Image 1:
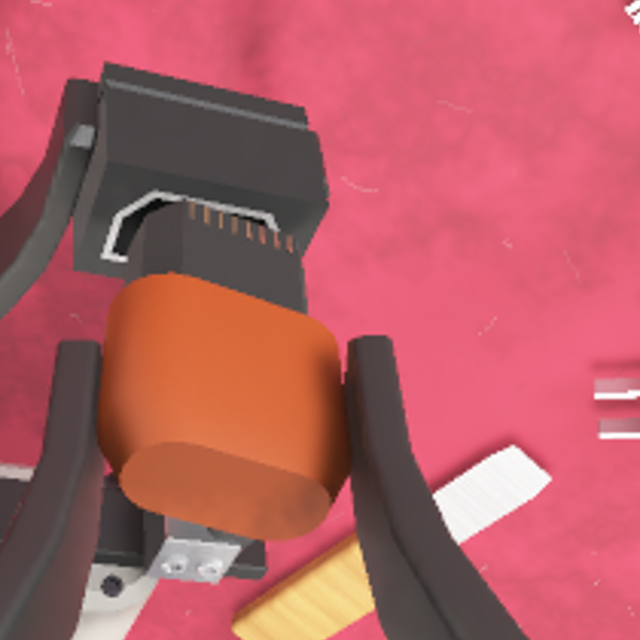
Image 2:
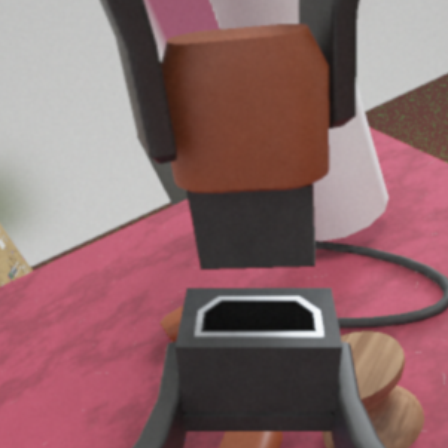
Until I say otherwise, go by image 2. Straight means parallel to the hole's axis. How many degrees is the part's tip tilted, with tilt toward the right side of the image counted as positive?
5.4°
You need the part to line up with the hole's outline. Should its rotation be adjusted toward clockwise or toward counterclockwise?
It should be adjusted toward counterclockwise.
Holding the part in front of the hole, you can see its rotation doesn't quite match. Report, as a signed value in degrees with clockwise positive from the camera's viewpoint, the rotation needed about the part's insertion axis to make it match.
-6.0 degrees
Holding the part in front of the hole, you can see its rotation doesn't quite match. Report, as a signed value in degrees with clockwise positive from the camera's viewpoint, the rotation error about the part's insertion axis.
+6.0 degrees
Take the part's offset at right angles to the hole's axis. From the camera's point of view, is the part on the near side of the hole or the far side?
The far side.
